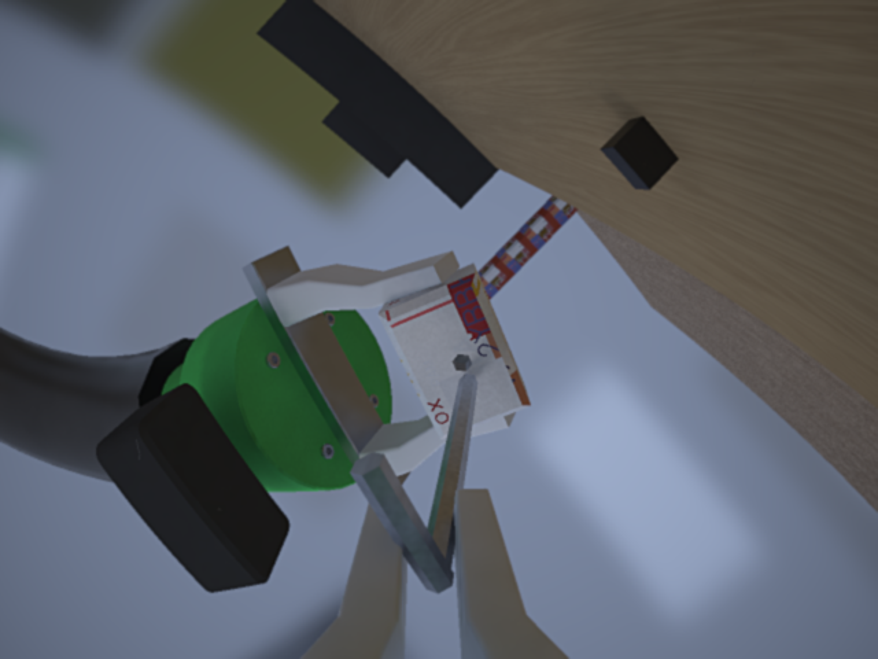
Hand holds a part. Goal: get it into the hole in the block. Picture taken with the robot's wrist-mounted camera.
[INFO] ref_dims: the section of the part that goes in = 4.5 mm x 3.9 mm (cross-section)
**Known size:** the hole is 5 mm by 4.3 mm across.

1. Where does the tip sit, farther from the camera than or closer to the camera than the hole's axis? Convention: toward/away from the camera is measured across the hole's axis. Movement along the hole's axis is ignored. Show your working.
Tip at [468, 380], hole at [462, 362]
Gap along the axis ≈ 3.7 mm
Pushed straight in, it lands at [468, 374]
Its miss has a component of 12.3 px farther from the camera
Scale that way ≈ 3.79 px/mm
Offset = 12.3 / 3.79 = 3.2 mm
Final answer: farther

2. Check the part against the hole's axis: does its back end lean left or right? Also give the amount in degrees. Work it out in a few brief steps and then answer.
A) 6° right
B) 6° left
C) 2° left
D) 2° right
Tip at [468, 380]
50 mm back along its center line: [441, 535]
If it were straight, that would be at [474, 519]
The difference has a component of 33.9 px left
At about 6.88 px/mm, that's 33.9 / 6.88 = 4.9 mm
Its back end leans asin(4.9 / 50) = 6° that way, so its tip points right
Final answer: B

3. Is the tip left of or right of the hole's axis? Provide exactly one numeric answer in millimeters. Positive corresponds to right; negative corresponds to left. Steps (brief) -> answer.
Tip at [468, 380], hole at [462, 362]
Gap along the axis ≈ 3.7 mm
Pushed straight in, it lands at [468, 374]
Its miss has a component of 5.7 px right
Scale that way ≈ 4.1 px/mm
Offset = 5.7 / 4.1 = 1.4 mm
Final answer: 1.4

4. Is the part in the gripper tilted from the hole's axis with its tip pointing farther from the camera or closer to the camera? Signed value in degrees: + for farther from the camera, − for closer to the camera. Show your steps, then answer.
If it were straight, the part would be seen about 24° from end-on
It's seen about 28° from end-on
Its back end leans 28 - 24 = 4° farther from the camera, so its tip points closer to the camera
Final answer: -4

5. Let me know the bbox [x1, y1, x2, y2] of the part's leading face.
[459, 373, 477, 388]

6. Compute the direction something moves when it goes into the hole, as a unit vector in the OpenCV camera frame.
[0.04, -0.30, 0.95]

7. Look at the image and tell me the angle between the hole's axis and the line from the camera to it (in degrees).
21
